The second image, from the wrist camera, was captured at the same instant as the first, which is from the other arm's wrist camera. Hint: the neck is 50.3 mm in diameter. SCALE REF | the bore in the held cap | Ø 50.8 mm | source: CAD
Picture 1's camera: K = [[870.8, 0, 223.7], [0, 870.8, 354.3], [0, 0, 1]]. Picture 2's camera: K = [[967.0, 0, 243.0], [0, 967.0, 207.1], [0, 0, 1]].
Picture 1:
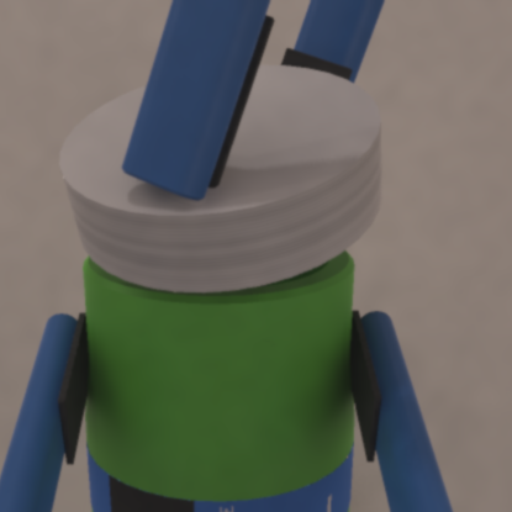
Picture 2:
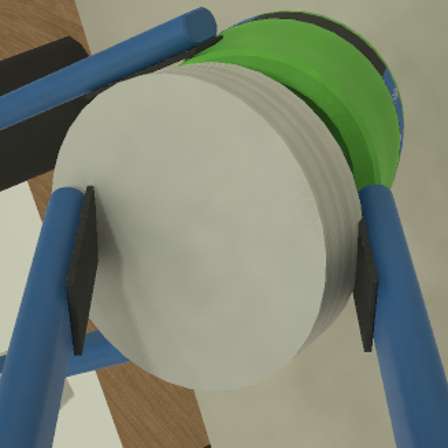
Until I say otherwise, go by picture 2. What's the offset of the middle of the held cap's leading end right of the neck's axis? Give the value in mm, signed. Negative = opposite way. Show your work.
Leading end at [222, 215], neck at [244, 185]
Gap along the axis ≈ 10.2 mm
Pushed straight on, it lands at [235, 199]
Its miss has a component of 9.1 px left
Scale that way ≈ 5.27 px/mm
Offset = 9.1 / 5.27 = 1.7 mm
=> -1.7
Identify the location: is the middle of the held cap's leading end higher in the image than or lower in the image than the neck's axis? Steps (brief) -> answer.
Leading end at [222, 215], neck at [244, 185]
Gap along the axis ≈ 10.2 mm
Pushed straight on, it lands at [235, 199]
Its miss has a component of 14.1 px down in the image
Scale that way ≈ 5.16 px/mm
Offset = 14.1 / 5.16 = 2.7 mm
=> Lower
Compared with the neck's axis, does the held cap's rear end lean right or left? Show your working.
Leading end at [222, 215]
10 mm back along its center line: [191, 231]
If it were straight, that would be at [209, 233]
The difference has a component of 18.7 px left
At about 5.8 px/mm, that's 18.7 / 5.8 = 3.2 mm
Its rear end leans asin(3.2 / 10) = 19° that way, so its leading end points right
=> Left
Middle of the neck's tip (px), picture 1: [218, 254]
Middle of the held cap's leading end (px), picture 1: [228, 203]
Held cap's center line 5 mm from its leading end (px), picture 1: [224, 178]
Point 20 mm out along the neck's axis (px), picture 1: [217, 145]
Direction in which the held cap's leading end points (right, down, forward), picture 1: [0.13, 0.76, 0.64]
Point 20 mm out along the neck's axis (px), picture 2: [219, 217]
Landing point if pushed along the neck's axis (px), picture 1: [228, 258]
